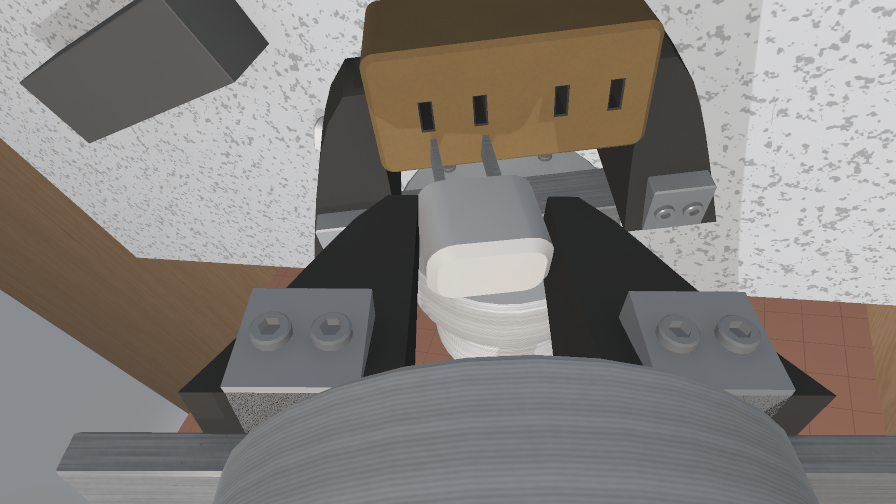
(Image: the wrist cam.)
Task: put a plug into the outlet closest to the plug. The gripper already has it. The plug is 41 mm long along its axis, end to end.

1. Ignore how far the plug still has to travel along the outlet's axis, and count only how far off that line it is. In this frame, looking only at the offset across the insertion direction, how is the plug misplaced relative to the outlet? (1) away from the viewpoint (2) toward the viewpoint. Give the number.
1
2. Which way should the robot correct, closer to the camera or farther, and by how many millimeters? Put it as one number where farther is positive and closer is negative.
-8.7 mm
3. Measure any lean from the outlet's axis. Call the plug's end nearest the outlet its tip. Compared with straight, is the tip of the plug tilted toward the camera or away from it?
The tip is tilted 2.9° toward the camera.
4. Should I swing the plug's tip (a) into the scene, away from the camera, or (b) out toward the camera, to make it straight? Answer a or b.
a
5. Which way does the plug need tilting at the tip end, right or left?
Right
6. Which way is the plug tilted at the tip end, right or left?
Left
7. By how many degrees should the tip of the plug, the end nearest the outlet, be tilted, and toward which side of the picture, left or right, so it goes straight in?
4.7° to the right
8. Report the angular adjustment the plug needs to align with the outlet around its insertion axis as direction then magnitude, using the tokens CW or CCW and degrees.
CCW 6.6
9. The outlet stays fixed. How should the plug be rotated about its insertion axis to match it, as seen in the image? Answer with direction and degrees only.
counterclockwise 6.6 degrees
